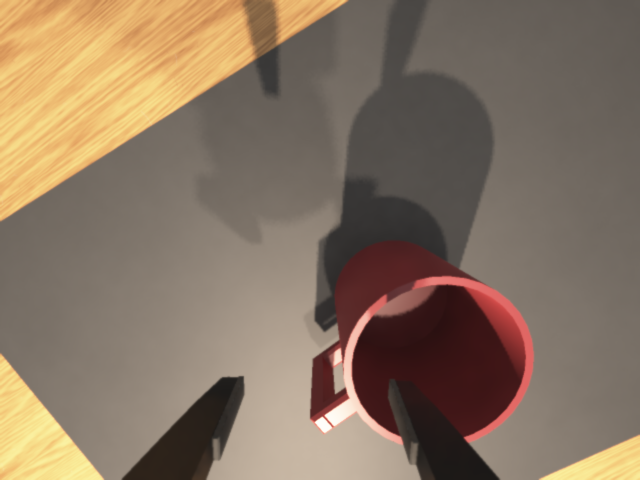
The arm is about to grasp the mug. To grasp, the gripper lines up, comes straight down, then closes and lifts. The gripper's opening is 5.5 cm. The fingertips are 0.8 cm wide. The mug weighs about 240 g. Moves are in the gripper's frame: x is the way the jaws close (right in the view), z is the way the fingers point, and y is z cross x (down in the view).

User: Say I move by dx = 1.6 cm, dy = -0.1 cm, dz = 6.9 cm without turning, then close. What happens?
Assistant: It's held firmly, and lifts cleanly.

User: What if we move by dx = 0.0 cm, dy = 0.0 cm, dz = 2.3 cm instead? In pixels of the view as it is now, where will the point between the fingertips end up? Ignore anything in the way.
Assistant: [317, 353]

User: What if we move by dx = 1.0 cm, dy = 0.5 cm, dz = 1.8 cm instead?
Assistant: [338, 369]

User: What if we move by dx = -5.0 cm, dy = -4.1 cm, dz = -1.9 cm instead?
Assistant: [148, 298]

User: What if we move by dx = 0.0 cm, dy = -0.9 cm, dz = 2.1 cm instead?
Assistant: [317, 337]

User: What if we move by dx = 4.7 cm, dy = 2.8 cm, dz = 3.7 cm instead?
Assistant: [407, 389]

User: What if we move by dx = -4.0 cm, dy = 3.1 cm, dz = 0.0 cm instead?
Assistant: [214, 454]

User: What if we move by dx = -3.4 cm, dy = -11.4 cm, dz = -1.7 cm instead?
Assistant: [194, 31]

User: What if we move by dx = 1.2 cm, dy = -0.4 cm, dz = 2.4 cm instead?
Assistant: [343, 345]
